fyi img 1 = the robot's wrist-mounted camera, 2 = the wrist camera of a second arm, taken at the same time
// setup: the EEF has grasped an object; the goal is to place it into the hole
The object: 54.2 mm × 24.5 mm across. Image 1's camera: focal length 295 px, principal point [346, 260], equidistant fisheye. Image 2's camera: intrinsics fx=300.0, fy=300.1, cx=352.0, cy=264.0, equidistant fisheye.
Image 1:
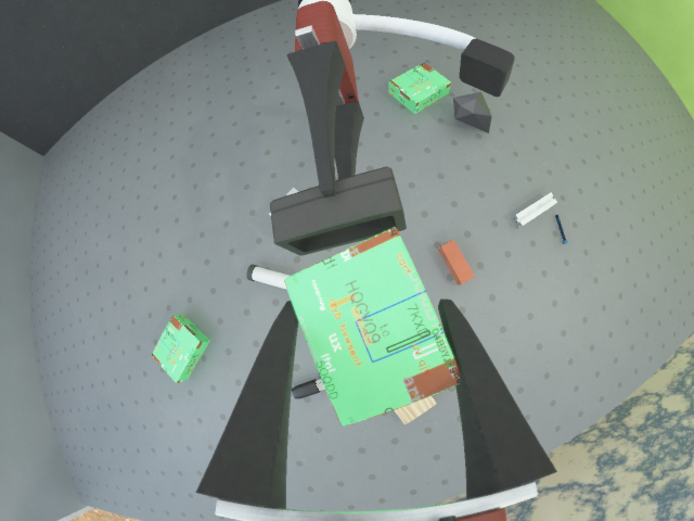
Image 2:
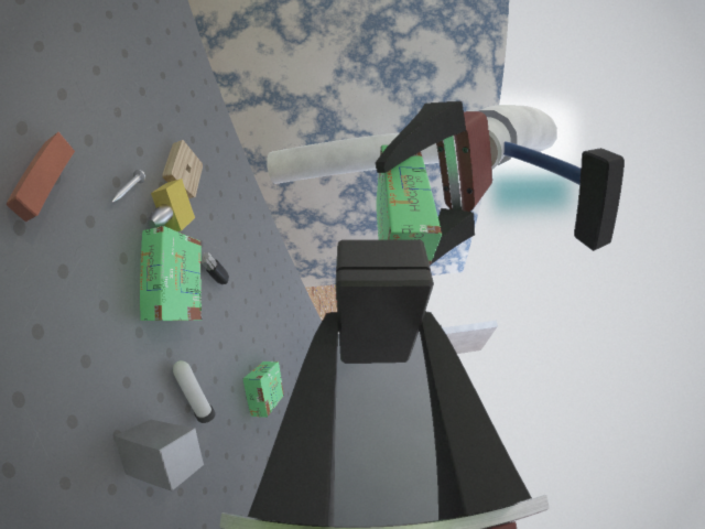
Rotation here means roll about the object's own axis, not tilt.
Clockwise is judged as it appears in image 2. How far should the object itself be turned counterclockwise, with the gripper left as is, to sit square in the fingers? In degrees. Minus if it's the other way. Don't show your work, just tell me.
+16
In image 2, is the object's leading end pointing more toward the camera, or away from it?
Toward
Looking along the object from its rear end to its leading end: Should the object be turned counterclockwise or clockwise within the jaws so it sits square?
Clockwise
